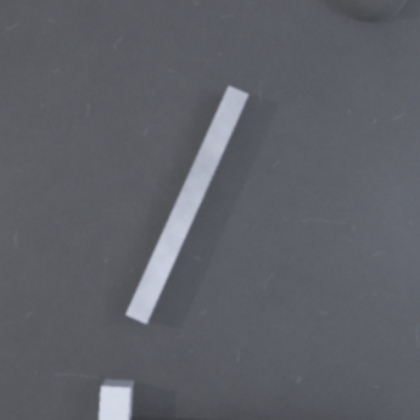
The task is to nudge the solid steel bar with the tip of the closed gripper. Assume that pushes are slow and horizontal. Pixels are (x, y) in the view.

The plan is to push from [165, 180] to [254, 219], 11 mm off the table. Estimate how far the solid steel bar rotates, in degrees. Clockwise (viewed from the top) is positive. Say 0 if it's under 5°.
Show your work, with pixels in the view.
In the view, it goes mostly right.
The center of mass is at [188, 203].
The push's line passes above the center of mass.
Pushing right, above the center of mass, turns it clockwise.
Answer: 34
